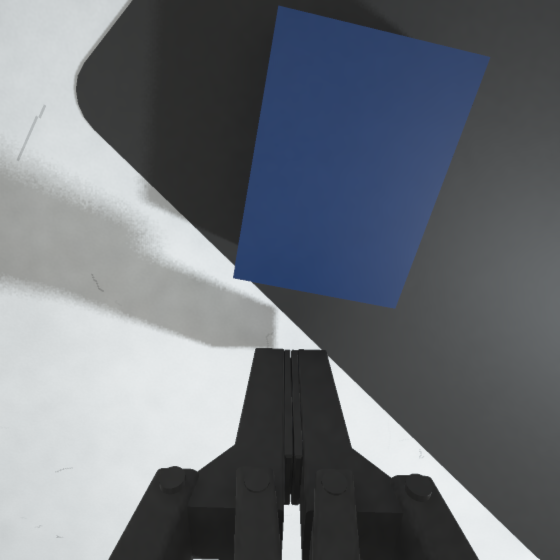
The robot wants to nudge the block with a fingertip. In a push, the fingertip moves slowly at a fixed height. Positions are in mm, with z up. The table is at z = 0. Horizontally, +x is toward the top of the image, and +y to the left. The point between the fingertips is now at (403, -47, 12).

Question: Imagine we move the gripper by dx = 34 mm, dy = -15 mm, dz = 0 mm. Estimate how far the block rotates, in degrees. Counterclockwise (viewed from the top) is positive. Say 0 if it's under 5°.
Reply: 11
